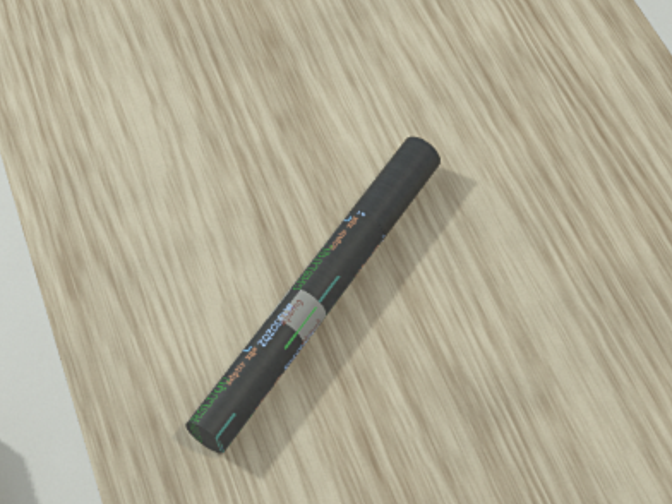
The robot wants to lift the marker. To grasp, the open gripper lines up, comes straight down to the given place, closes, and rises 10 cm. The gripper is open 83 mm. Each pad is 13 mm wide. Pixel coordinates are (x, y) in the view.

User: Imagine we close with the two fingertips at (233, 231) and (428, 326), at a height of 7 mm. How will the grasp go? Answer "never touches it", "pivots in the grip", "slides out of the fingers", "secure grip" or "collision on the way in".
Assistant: secure grip
